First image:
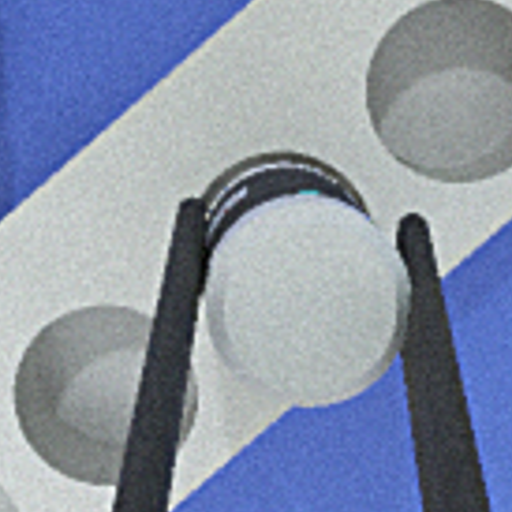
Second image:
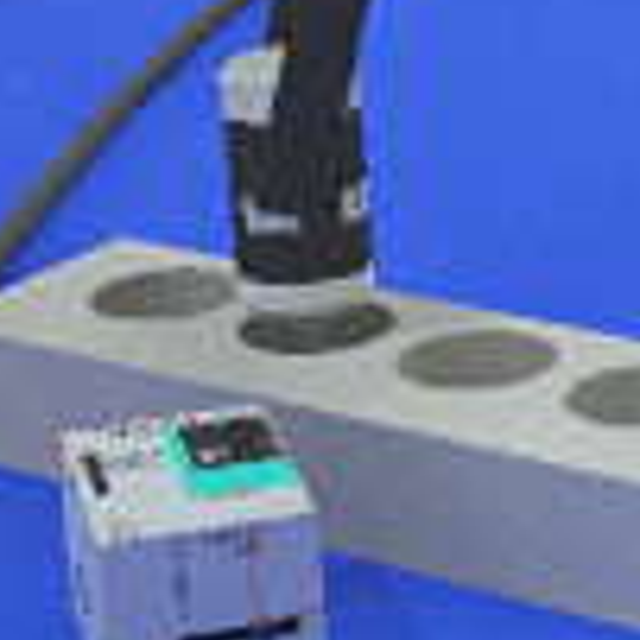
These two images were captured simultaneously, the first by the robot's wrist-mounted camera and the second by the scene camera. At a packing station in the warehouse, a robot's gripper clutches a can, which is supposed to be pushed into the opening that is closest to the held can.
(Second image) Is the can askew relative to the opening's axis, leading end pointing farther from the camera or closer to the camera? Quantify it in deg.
Closer, 4°

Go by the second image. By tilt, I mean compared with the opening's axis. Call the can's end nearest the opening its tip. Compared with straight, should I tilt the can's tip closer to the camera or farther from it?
Farther from the camera.

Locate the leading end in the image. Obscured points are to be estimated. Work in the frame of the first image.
(282, 241)

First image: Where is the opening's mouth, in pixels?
(281, 244)

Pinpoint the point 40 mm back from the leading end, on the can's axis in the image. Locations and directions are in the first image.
(309, 305)

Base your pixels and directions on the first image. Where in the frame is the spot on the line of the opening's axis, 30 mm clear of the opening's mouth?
(282, 285)

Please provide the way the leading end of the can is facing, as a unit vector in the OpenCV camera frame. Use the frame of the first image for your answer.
[-0.07, -0.09, 0.99]

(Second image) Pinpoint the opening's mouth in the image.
(316, 325)

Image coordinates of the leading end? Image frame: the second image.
(307, 302)

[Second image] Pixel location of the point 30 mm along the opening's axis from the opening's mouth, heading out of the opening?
(302, 155)

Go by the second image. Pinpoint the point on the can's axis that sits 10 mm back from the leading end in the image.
(303, 244)

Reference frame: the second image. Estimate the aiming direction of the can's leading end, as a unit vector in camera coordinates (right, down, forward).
[0.07, 0.98, 0.17]

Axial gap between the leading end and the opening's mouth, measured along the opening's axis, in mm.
4.3 mm

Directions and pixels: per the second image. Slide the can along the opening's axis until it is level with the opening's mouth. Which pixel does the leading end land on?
(309, 326)

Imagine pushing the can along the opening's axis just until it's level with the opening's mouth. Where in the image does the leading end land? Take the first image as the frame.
(282, 237)

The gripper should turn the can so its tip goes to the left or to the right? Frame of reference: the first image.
So the tip goes to the right.
